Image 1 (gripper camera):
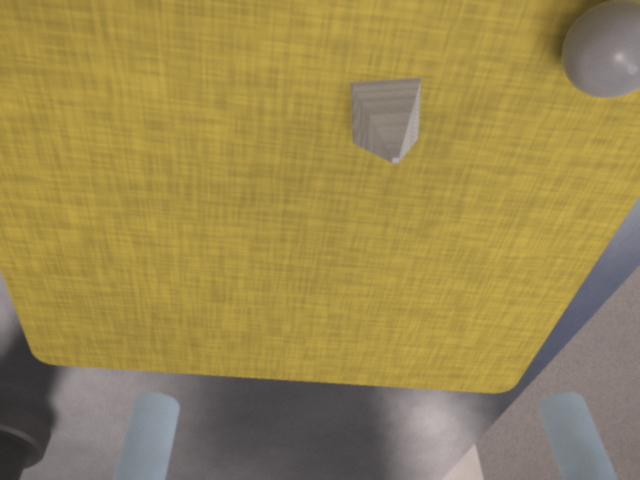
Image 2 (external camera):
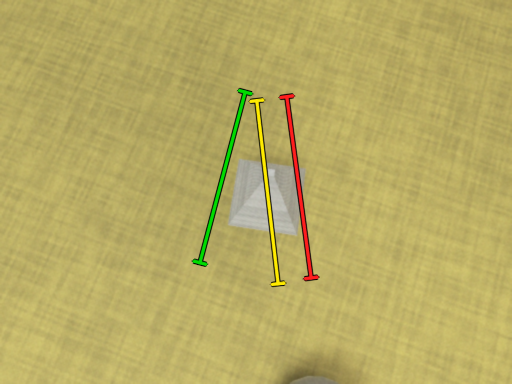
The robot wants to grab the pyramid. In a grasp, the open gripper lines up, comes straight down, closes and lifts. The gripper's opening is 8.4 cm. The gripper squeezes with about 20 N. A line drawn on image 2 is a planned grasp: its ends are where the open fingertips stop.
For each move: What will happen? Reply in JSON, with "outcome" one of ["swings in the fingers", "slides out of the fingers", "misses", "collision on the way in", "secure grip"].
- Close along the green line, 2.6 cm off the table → {"outcome": "misses"}
